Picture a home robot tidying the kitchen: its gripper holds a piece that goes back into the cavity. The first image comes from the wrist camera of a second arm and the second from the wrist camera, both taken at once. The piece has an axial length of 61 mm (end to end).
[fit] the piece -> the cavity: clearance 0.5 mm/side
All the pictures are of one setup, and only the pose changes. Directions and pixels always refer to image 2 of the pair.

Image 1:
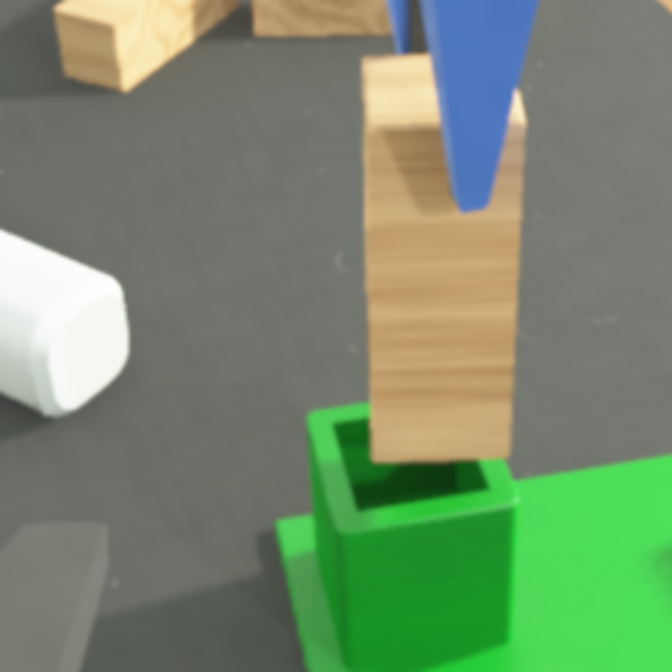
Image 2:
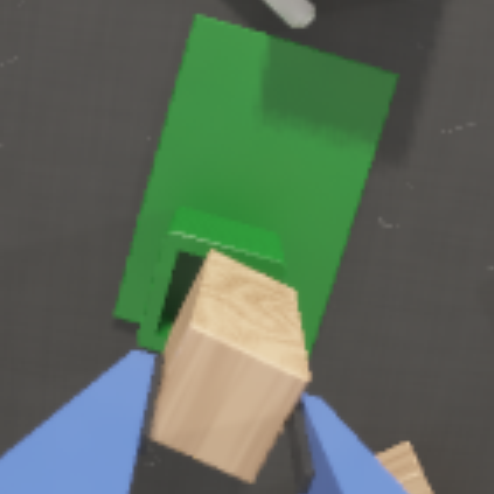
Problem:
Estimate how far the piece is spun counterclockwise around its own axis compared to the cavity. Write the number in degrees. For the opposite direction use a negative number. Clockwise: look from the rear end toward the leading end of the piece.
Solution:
-10.2

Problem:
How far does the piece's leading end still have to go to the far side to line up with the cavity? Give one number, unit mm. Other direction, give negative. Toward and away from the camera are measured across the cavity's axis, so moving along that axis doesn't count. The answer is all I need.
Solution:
3

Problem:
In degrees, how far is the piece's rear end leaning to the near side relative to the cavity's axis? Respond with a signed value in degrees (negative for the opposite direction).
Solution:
1.2

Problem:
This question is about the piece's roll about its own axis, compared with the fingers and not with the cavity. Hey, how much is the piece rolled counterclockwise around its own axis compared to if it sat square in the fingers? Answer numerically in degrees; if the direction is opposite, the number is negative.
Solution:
-10.2
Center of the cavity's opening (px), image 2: (210, 305)

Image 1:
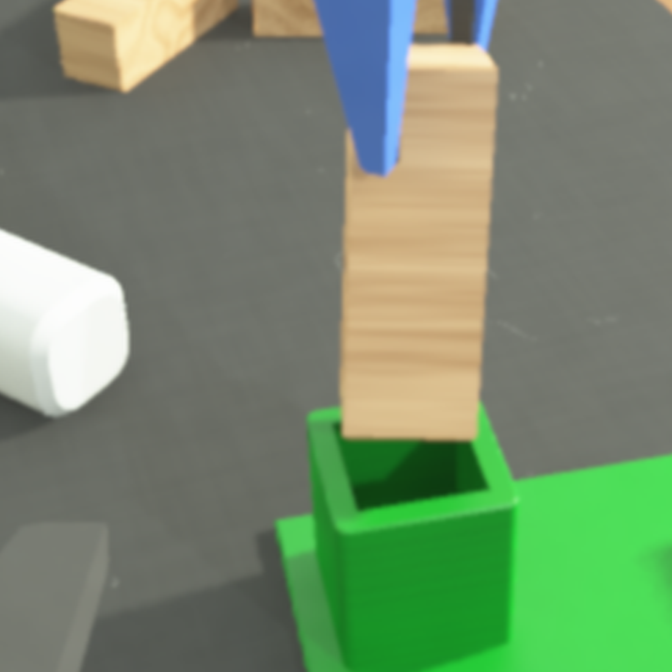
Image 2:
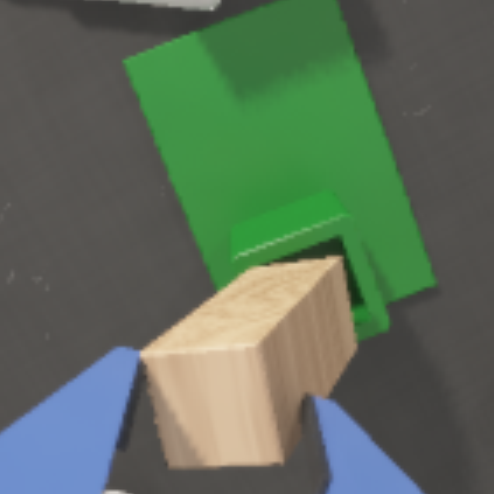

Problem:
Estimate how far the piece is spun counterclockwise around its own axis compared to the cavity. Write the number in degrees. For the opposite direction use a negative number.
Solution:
-9.5

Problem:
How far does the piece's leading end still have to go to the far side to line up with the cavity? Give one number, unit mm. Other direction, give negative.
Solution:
0

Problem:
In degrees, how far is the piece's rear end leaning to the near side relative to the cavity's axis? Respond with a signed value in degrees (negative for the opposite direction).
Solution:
6.4

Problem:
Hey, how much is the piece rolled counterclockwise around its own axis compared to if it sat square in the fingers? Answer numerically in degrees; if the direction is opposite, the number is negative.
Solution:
28.8
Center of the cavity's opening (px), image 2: (311, 294)
